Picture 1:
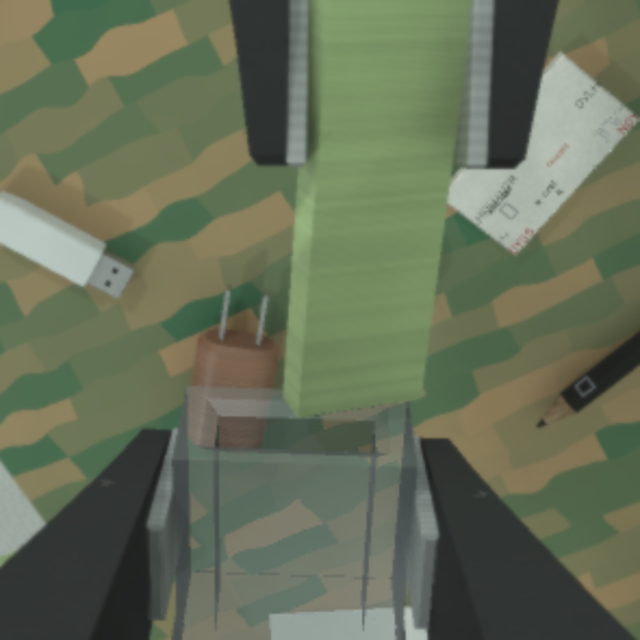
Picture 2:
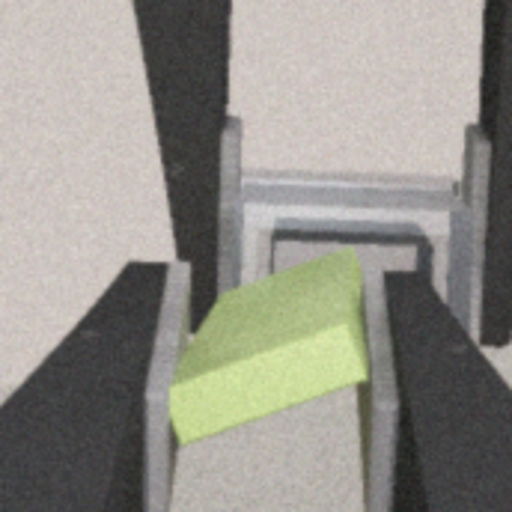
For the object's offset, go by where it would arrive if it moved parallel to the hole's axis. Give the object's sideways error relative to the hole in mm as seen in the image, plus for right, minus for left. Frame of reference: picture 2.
-7.4 mm
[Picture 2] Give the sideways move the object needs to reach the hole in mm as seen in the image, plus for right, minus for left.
+7.4 mm
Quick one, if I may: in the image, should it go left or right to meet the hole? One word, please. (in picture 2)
right
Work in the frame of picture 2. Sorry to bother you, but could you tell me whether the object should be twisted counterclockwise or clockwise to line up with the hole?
Clockwise
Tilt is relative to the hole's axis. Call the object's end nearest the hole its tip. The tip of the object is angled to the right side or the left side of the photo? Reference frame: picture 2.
It is angled to the right side.
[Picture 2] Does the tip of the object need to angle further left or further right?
Further left
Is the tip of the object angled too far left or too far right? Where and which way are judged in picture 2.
Too far right
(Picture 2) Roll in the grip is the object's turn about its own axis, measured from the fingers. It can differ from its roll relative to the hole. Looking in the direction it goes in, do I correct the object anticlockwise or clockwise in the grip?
clockwise
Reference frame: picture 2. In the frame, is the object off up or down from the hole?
down
